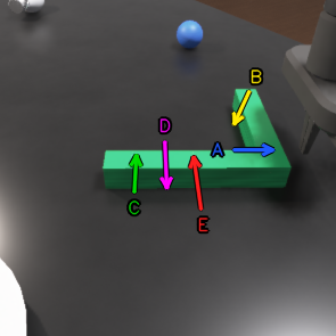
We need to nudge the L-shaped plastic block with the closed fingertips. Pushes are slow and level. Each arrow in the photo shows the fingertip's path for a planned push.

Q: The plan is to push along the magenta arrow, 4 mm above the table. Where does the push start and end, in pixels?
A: From [164, 142] to [166, 187]

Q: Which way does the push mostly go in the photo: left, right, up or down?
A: down

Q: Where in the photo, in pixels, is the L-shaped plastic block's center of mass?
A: [223, 149]

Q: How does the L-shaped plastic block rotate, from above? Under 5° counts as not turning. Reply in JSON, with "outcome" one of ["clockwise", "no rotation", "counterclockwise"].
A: {"outcome": "counterclockwise"}
